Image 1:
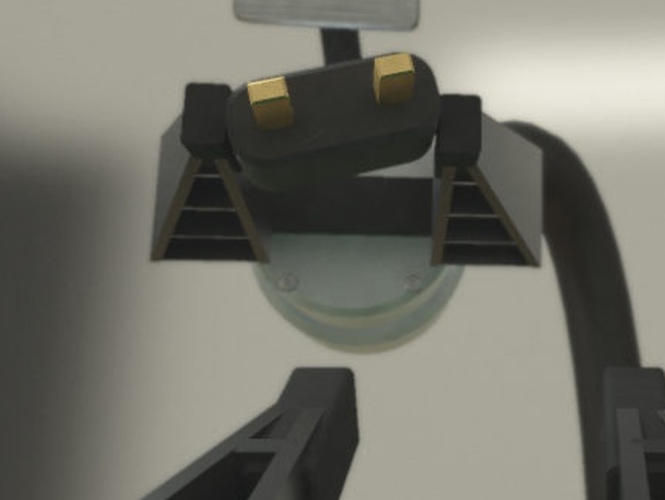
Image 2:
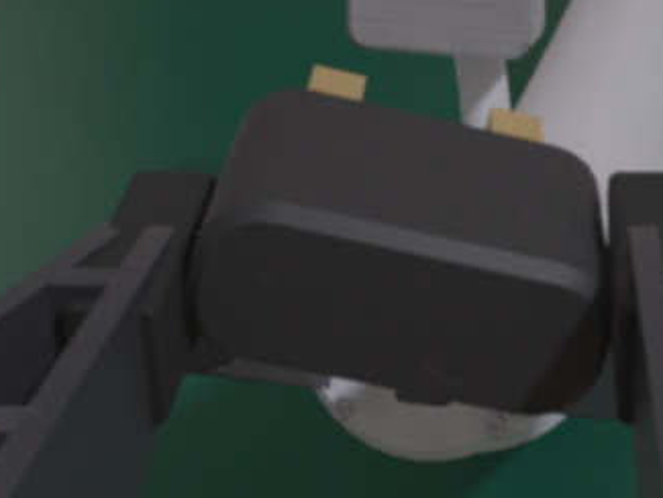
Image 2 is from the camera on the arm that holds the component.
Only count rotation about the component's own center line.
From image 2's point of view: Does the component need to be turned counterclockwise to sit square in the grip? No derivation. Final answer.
yes
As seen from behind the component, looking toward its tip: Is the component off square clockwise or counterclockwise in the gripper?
clockwise
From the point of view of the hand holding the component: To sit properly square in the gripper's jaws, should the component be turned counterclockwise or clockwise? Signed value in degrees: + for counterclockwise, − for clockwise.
15.4
